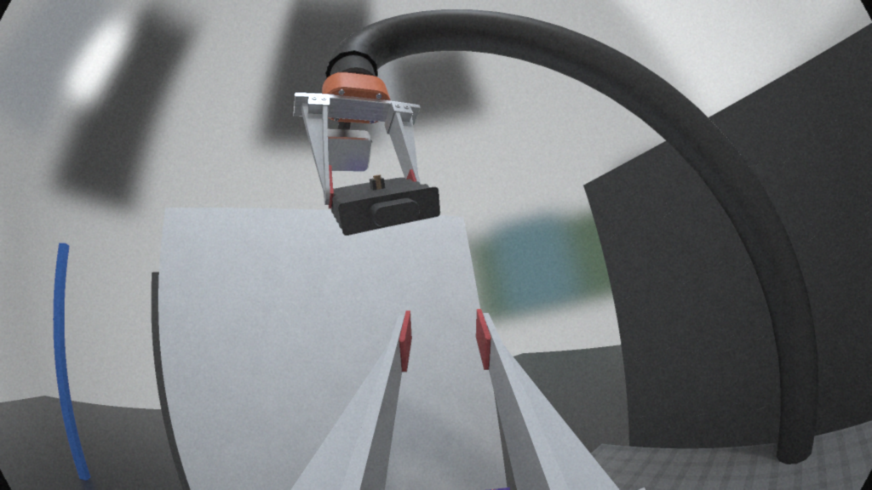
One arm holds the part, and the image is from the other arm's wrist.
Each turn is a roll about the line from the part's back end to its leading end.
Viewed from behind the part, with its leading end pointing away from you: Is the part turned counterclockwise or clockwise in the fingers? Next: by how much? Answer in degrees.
clockwise, 11 degrees
